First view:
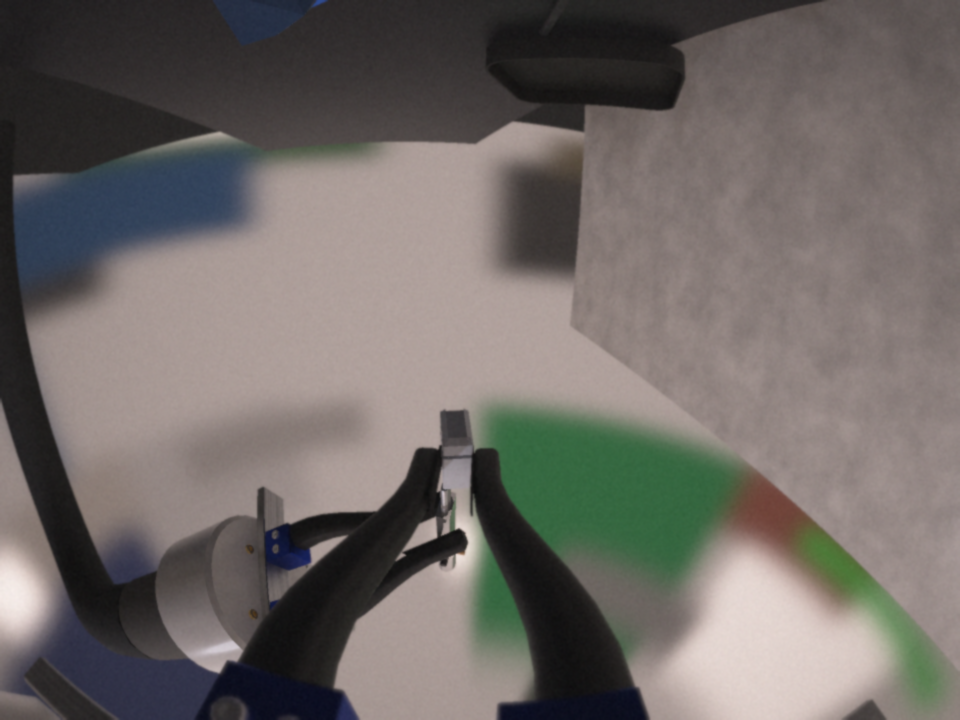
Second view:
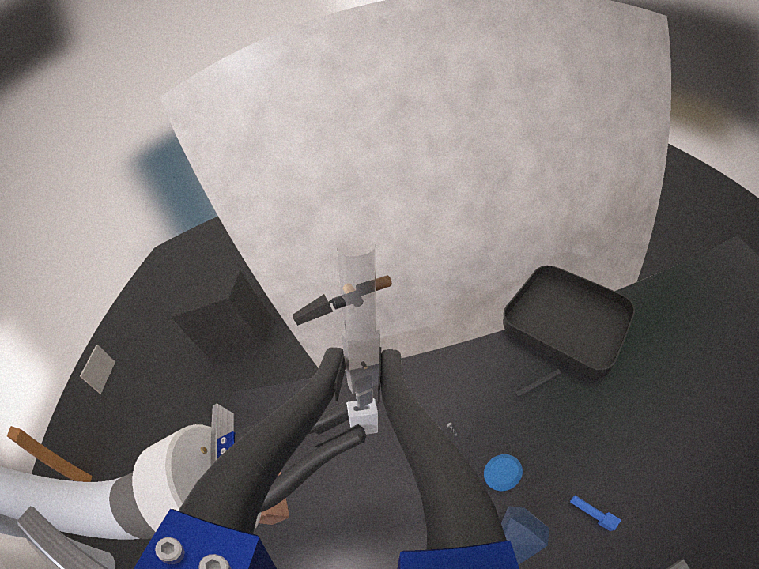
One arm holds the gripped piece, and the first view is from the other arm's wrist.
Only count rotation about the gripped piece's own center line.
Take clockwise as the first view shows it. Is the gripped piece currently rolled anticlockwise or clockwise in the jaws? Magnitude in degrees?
30° clockwise
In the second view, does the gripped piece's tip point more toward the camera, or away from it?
Away
